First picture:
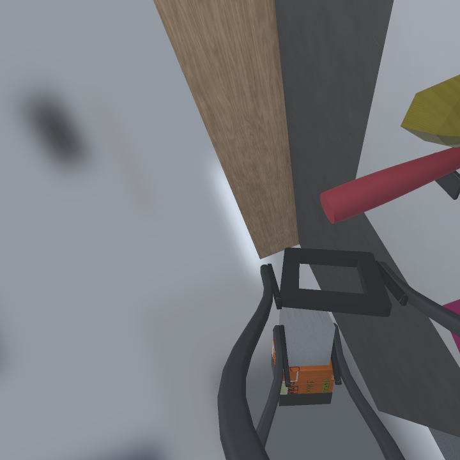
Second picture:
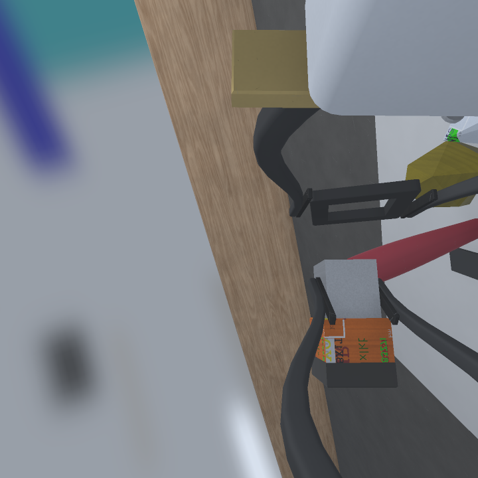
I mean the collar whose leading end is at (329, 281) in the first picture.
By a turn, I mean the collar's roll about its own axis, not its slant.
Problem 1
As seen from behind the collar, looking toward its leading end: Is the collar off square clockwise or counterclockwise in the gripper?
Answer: Clockwise
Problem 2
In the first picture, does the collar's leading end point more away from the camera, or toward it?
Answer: Away
